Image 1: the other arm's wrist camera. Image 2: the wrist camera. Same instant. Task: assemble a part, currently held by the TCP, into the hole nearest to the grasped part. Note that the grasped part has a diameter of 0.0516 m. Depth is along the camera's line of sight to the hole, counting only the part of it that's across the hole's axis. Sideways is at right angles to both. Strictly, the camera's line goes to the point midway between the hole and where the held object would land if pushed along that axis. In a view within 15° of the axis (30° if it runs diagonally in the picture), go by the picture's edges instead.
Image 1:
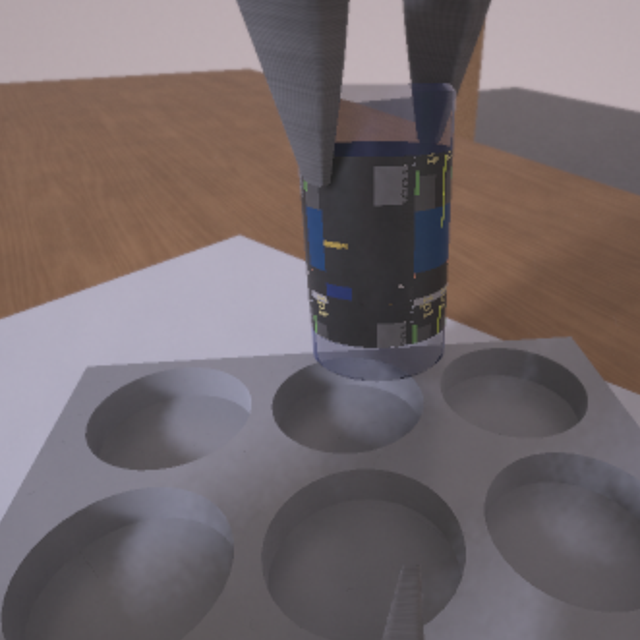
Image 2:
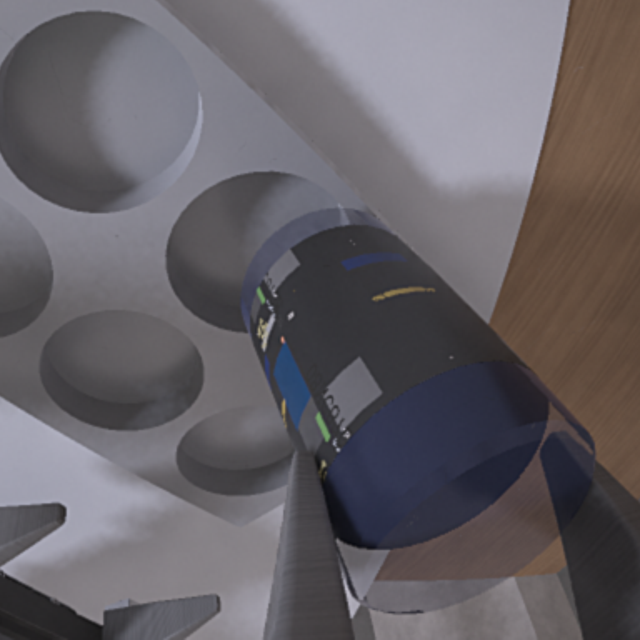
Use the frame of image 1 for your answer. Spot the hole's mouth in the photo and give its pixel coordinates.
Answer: (348, 400)
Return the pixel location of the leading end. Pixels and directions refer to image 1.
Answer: (378, 352)
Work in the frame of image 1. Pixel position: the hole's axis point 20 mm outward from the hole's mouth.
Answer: (346, 358)
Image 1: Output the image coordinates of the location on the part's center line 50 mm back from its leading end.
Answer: (376, 225)
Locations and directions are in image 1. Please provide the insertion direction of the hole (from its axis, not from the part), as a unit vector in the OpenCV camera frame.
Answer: [-0.01, 0.82, 0.58]
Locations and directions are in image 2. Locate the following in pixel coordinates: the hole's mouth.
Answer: (261, 258)
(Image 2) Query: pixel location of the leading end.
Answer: (324, 286)
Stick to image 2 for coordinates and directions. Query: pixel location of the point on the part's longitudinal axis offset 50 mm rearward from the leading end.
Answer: (392, 390)
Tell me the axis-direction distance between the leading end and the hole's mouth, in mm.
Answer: 14 mm
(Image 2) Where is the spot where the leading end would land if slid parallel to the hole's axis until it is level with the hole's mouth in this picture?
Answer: (314, 261)
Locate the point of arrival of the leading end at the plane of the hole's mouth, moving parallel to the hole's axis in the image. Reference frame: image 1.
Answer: (378, 381)
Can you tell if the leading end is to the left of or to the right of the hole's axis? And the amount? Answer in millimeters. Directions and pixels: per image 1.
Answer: Right, 12 mm
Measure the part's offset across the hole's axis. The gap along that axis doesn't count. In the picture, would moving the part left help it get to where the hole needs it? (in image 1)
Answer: Yes
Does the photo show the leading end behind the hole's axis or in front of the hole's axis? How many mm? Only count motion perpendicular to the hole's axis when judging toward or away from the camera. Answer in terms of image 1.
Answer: Behind, 12 mm
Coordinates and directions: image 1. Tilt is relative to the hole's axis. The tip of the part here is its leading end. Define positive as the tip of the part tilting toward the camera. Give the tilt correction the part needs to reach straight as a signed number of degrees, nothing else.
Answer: -8.1
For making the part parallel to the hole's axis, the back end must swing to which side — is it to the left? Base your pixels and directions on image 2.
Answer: Yes
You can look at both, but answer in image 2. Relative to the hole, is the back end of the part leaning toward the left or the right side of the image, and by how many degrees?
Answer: Toward the right side, 7.3 degrees
